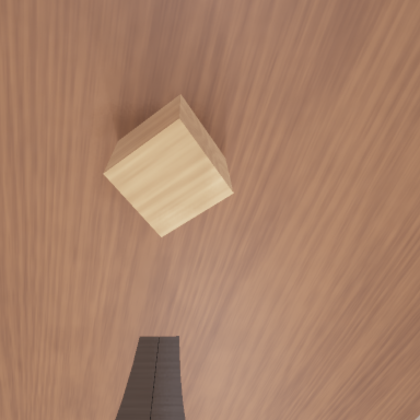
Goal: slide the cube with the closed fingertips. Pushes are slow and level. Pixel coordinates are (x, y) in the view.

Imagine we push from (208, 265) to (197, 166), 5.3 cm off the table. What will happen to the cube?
It slides, and turns counterclockwise by about 40° (seen from above).
